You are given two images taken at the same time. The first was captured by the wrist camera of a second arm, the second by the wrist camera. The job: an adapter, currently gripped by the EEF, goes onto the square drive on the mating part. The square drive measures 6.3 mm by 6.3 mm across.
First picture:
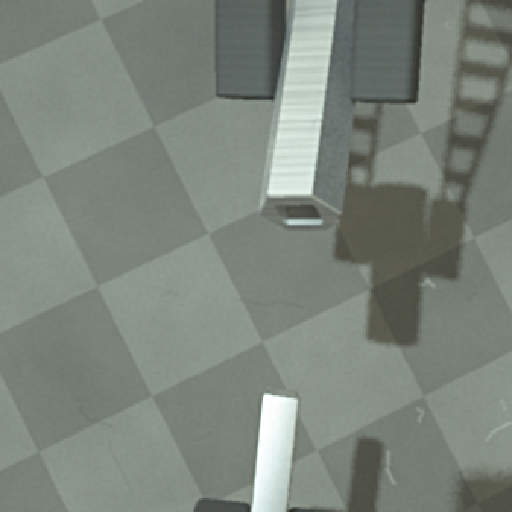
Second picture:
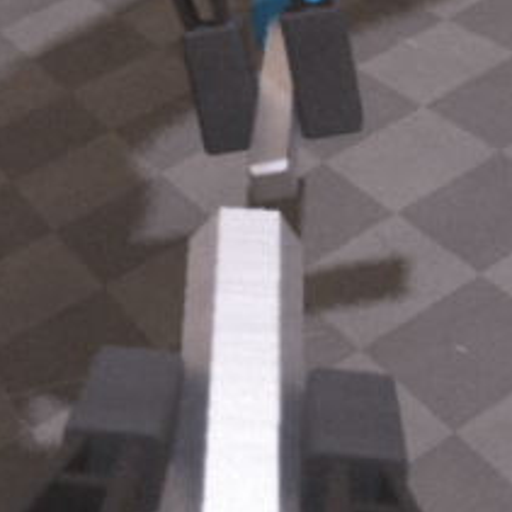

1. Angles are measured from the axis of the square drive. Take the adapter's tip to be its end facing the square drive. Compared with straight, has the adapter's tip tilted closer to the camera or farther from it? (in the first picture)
Closer to the camera.
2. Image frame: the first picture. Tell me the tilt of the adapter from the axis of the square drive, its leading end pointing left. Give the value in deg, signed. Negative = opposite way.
1.5
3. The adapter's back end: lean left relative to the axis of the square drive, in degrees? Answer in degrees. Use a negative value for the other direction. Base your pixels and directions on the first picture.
-1.5
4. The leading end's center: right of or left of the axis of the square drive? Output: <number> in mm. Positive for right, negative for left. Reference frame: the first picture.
-0.2
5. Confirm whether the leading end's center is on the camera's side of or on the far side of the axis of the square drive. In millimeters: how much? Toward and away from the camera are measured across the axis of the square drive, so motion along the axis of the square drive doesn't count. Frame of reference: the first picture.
Camera's side, 8.3 mm
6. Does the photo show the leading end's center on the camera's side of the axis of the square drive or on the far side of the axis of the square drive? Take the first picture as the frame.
Camera's side
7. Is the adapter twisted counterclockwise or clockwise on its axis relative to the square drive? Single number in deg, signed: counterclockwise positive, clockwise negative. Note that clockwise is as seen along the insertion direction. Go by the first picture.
-17.3
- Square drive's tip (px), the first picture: [282, 390]
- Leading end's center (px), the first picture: [299, 214]
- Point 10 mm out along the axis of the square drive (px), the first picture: [288, 332]
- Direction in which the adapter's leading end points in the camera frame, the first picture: [-0.12, 0.96, -0.26]
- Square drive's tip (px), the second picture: [271, 185]
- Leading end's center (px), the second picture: [246, 240]
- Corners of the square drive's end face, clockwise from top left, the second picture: [250, 172], [285, 167], [292, 197], [257, 203]
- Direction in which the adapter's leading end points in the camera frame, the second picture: [-0.01, -0.71, 0.70]
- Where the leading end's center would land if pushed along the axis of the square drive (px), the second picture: [260, 135]
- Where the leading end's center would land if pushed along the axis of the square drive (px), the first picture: [280, 393]
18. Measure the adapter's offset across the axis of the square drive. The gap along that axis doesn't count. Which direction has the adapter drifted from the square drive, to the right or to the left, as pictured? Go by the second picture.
It has drifted to the left.
